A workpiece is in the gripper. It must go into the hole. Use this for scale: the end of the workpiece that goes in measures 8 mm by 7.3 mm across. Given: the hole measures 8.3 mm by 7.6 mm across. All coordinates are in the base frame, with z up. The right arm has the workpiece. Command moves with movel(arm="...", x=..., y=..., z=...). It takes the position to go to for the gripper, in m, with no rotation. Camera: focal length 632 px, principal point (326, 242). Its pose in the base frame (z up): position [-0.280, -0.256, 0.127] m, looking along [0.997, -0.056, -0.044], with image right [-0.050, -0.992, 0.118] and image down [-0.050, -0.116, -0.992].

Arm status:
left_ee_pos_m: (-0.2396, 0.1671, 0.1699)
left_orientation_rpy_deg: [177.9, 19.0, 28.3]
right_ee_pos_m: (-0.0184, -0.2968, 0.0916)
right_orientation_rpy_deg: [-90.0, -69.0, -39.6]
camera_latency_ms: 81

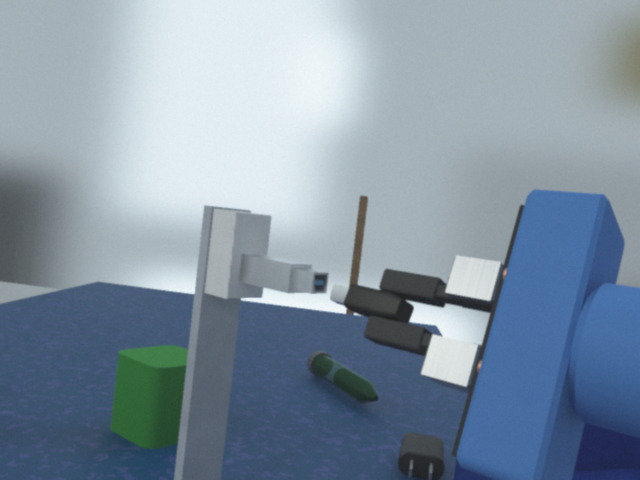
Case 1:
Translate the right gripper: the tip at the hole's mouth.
movel(arm="right", x=-0.0072, y=-0.2895, z=0.0946)
